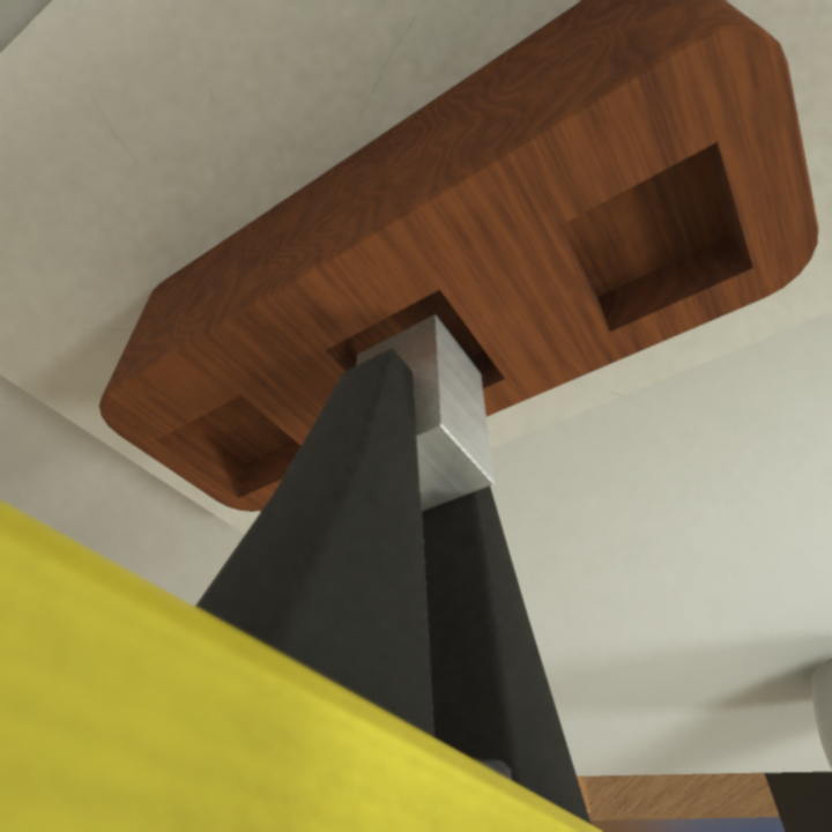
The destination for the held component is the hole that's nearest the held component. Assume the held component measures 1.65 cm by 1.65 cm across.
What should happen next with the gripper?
It's lined up and straight, so slide it straight in.

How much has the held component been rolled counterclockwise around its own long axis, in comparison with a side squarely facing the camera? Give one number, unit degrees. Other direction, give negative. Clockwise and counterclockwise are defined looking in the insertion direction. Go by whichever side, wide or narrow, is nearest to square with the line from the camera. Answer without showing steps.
31
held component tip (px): (420, 364)
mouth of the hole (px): (417, 365)
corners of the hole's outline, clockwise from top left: (325, 350), (439, 289), (505, 378), (399, 426)
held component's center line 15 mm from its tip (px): (421, 423)
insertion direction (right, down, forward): [-0.01, -0.72, 0.69]
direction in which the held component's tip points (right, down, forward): [-0.01, -0.72, 0.69]
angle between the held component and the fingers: 1°
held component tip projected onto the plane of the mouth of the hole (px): (420, 363)
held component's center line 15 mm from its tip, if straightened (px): (421, 423)
